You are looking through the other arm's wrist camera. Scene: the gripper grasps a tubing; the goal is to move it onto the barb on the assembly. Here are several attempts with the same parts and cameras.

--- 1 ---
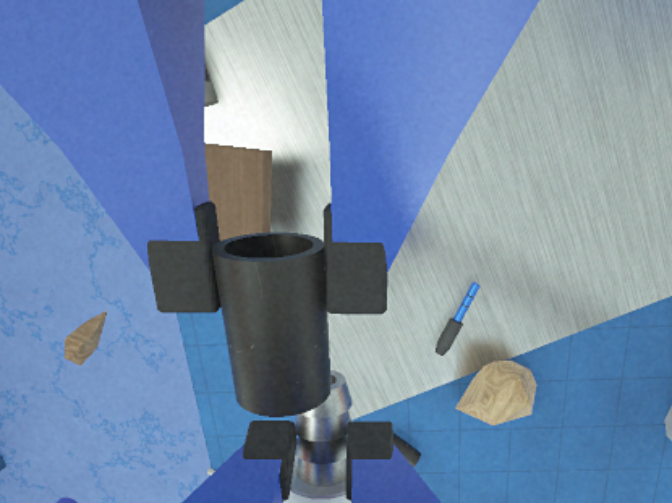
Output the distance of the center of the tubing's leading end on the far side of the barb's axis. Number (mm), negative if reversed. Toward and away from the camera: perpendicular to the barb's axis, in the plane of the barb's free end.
-14.2
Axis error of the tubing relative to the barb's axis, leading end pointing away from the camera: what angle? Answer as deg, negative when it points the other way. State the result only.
3
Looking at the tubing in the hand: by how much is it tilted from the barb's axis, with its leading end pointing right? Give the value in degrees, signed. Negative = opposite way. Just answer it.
1
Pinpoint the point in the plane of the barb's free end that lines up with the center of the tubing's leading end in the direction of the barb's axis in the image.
(285, 413)
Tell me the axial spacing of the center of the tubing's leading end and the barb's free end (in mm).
4.9 mm

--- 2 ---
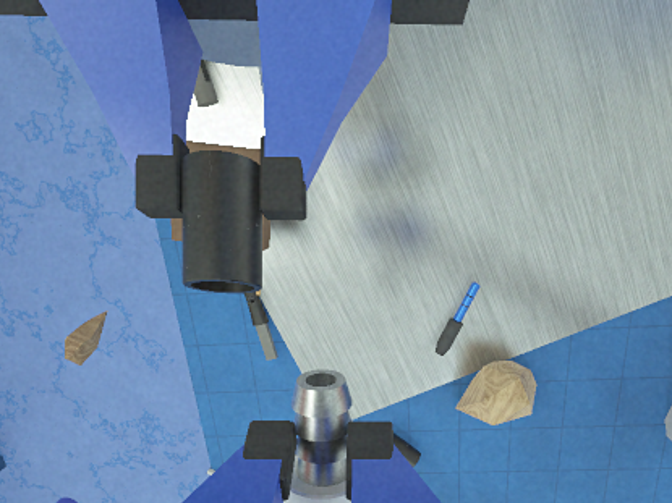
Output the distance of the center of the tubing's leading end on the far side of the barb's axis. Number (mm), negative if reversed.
19.6
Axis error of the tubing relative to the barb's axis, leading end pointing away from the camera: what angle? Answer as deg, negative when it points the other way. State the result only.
-25
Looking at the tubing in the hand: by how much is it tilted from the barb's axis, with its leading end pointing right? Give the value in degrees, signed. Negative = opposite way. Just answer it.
-5
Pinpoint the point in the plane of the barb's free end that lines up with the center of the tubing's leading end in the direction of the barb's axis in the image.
(231, 352)
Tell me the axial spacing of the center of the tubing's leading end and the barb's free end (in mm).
16.5 mm

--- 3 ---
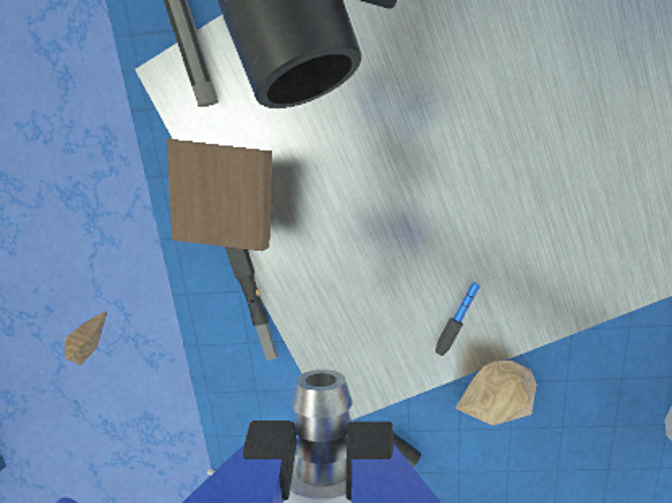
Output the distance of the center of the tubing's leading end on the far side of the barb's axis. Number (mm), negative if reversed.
-7.4
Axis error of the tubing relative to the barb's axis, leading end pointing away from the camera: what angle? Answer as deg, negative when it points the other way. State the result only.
-16
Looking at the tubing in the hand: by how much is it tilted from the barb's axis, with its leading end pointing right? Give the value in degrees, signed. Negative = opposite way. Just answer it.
20
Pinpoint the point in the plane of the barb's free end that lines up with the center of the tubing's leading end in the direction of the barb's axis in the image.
(321, 395)
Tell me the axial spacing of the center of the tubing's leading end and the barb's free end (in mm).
56.2 mm
